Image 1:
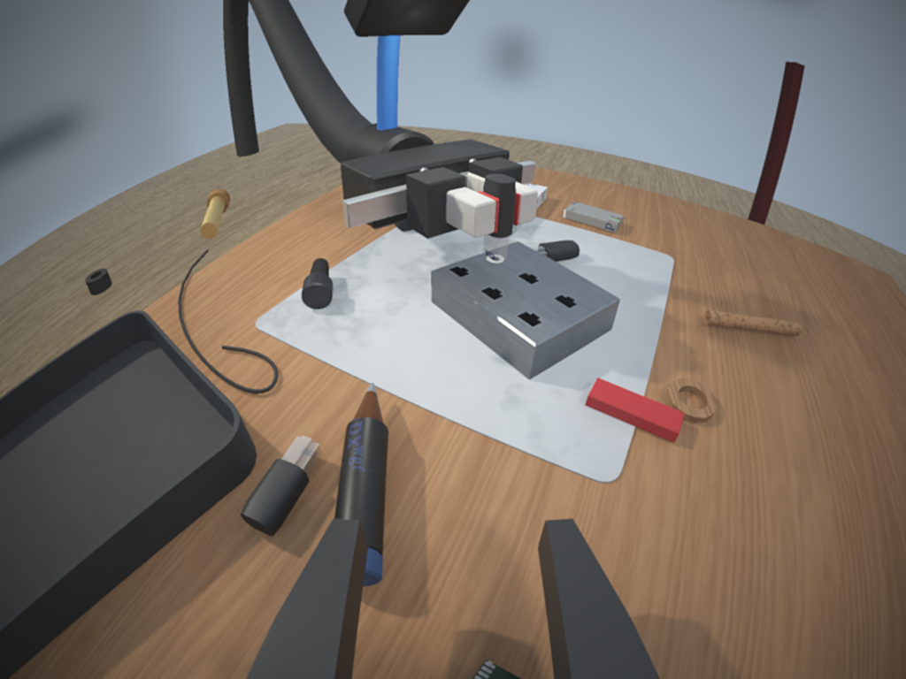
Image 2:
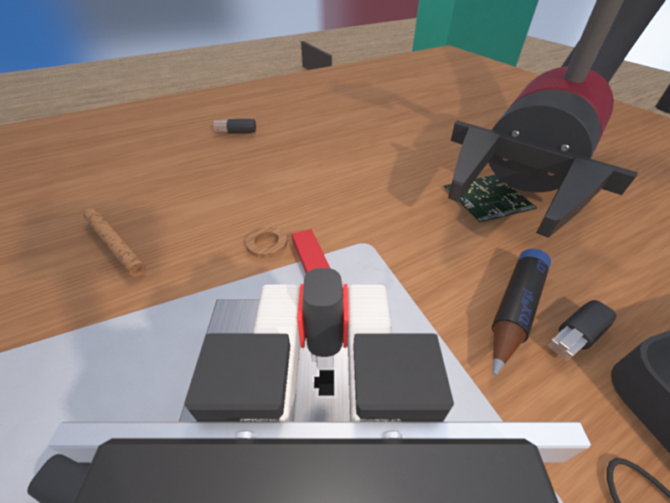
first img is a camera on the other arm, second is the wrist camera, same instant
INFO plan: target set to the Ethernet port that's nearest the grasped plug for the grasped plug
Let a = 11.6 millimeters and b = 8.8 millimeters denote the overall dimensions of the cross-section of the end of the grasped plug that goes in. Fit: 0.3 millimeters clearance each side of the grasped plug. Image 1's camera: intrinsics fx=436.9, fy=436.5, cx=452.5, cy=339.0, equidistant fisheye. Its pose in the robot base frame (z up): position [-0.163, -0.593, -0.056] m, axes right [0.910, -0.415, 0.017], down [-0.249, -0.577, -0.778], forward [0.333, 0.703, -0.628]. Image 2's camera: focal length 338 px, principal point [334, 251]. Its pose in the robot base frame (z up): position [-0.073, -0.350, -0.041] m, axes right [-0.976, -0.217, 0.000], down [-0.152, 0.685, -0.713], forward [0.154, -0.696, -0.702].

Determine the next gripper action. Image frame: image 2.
It's lined up and straight, so guide it straight in.
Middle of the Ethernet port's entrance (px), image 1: [491, 293]
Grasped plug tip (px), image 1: [494, 257]
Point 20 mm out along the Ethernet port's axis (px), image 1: [494, 262]
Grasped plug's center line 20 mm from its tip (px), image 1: [497, 223]
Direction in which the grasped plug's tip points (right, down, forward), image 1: [-0.02, 0.78, 0.62]
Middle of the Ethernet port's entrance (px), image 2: [326, 382]
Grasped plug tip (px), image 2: [325, 356]
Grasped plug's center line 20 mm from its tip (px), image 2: [324, 329]
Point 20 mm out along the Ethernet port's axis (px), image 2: [325, 360]
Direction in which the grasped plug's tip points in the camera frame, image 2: [0.00, 0.71, 0.70]
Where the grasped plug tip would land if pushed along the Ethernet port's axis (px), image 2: [326, 382]
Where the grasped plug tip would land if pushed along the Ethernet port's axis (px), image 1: [491, 293]
